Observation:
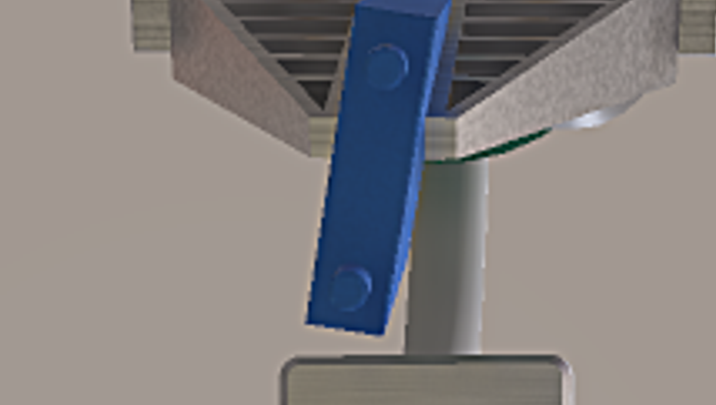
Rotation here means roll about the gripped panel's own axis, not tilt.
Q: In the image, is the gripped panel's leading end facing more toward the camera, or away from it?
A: toward
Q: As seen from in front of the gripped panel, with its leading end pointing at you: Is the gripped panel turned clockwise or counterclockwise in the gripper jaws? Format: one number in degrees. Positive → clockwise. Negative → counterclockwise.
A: 8.7
